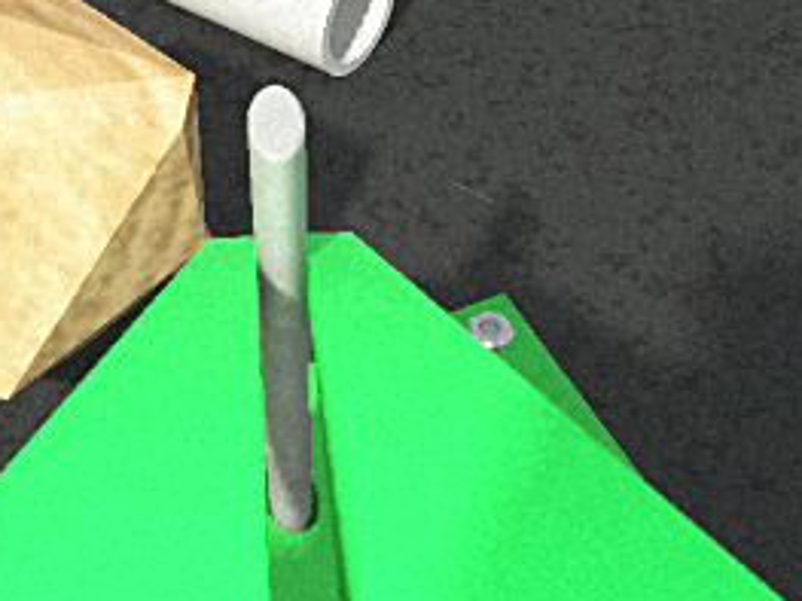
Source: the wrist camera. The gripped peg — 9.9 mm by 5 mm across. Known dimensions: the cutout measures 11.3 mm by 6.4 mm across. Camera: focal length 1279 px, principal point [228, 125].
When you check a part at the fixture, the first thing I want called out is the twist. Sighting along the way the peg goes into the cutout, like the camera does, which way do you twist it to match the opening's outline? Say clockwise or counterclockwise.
counterclockwise
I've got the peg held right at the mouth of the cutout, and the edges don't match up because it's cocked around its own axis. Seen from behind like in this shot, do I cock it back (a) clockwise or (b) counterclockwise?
b
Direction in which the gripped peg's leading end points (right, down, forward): [0.05, 0.75, 0.66]
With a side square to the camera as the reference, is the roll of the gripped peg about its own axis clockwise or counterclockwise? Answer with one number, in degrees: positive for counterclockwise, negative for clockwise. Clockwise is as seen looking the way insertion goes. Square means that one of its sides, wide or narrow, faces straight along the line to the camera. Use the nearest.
1
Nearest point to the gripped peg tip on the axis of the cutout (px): [286, 488]
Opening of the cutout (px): [286, 489]
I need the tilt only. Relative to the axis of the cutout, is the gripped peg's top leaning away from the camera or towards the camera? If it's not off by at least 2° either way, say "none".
none
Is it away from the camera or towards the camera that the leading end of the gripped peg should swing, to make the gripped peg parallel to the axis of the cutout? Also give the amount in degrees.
0°
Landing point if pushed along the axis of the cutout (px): [290, 498]
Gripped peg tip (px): [290, 497]
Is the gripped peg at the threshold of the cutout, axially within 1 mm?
Yes
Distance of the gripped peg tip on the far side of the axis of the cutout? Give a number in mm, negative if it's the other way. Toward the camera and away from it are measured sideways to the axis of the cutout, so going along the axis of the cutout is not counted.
-1
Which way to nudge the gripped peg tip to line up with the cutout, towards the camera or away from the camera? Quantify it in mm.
Away, 1 mm
